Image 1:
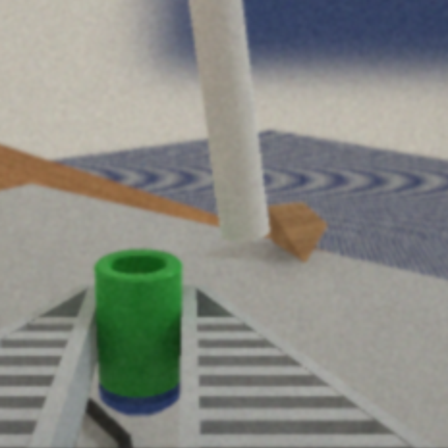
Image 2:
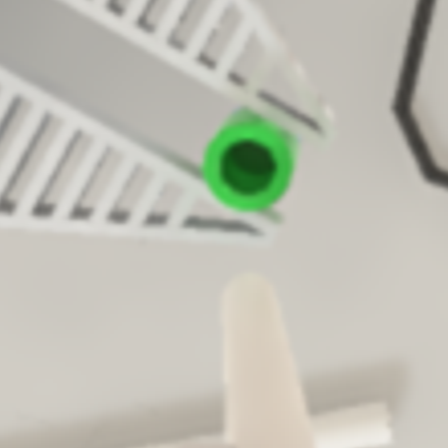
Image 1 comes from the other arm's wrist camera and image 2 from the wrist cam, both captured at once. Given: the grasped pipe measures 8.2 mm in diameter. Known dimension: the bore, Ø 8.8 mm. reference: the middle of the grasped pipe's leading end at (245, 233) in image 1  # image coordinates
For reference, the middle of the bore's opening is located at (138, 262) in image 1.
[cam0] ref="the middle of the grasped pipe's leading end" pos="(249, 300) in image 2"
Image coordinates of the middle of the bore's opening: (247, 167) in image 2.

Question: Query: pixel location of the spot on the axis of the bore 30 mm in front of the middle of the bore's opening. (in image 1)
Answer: (134, 70)

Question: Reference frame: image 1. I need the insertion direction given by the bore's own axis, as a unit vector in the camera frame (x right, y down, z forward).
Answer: [0.00, 0.96, 0.27]

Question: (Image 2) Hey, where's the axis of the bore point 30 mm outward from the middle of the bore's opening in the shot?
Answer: (230, 206)

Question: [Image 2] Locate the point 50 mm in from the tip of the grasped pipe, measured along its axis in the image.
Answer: (258, 362)

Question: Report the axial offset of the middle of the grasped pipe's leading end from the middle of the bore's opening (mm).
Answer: 1.4 mm

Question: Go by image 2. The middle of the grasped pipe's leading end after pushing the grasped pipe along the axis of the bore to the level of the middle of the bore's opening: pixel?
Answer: (249, 297)

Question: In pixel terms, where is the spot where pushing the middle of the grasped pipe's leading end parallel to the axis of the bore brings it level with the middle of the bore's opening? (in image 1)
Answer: (245, 241)

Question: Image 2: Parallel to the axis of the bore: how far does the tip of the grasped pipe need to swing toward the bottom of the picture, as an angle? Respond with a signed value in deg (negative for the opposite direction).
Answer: -6

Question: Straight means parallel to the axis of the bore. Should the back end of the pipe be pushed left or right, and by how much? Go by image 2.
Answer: Left, 6°

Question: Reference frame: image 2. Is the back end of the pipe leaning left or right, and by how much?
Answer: Right, 6°

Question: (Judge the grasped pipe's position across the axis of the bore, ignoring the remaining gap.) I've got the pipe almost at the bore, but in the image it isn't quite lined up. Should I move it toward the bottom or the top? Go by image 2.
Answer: top

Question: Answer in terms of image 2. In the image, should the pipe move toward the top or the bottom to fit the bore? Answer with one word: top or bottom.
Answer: top
